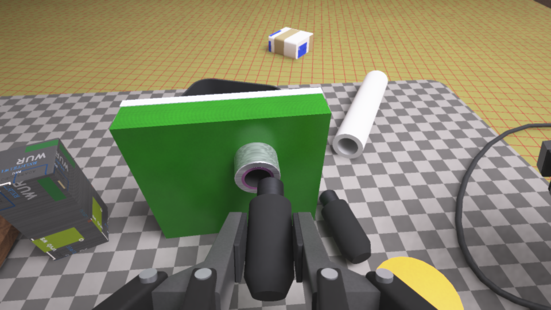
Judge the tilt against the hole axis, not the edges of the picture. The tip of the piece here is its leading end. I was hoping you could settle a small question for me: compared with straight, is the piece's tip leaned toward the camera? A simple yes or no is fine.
Yes
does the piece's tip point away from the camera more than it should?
no
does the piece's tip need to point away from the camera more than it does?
yes
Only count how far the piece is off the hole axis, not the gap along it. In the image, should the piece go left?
Yes
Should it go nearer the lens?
Yes
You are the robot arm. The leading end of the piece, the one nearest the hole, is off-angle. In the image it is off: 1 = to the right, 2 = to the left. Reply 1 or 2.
1
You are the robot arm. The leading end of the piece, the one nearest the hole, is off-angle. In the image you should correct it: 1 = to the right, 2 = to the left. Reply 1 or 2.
2
